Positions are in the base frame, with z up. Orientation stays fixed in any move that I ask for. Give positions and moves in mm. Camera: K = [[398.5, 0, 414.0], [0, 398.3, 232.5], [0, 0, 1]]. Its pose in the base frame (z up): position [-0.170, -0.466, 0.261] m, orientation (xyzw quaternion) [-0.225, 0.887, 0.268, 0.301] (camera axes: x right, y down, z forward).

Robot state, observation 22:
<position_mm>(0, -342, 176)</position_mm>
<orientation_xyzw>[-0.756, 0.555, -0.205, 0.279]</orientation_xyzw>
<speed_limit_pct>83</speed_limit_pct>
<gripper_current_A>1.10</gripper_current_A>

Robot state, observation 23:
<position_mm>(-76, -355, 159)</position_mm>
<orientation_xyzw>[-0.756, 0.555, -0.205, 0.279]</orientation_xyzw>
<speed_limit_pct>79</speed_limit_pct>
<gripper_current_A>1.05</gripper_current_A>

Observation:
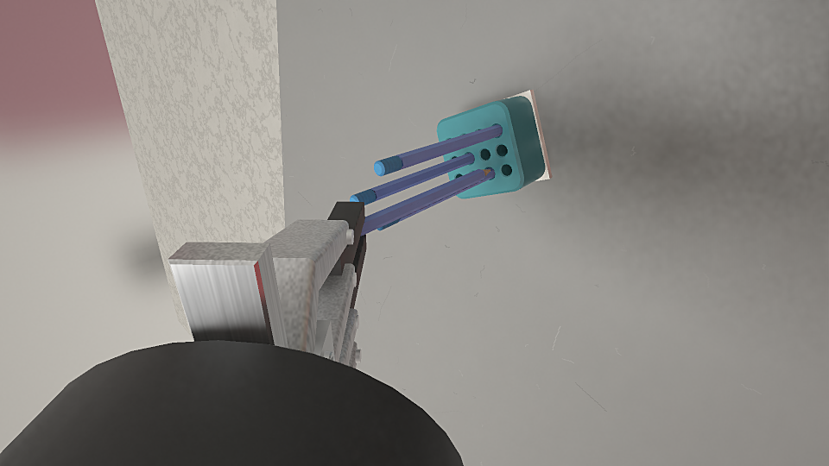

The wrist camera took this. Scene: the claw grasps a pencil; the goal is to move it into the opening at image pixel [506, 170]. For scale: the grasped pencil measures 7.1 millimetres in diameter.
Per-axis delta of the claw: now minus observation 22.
(-76, -13, -17)

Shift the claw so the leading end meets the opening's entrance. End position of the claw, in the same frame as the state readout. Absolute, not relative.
(-80, -354, 146)
